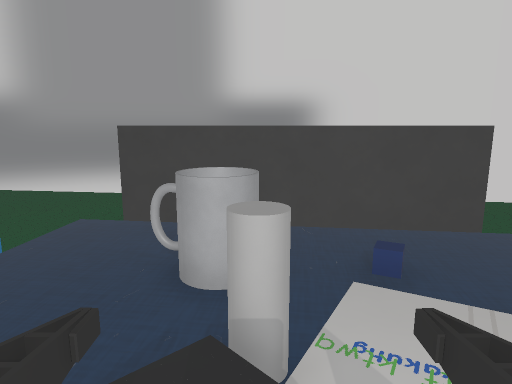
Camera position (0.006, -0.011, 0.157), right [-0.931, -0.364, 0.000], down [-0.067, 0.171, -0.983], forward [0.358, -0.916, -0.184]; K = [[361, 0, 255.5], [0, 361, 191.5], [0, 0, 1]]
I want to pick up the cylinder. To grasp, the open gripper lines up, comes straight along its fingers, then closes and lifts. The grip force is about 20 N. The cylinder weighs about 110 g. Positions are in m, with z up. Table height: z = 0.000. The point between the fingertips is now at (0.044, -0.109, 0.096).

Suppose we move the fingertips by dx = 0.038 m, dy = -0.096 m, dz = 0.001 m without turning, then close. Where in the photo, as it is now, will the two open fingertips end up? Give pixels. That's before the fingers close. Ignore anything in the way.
(172, 226) and (338, 226)

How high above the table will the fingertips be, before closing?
0.097 m

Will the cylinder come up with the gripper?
Yes.

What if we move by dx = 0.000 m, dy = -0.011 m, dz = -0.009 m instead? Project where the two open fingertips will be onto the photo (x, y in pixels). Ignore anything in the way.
(126, 329) and (410, 329)

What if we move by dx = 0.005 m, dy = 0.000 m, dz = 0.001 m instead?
(88, 315) and (398, 315)

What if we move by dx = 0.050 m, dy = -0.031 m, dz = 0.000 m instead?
(65, 264) and (289, 264)
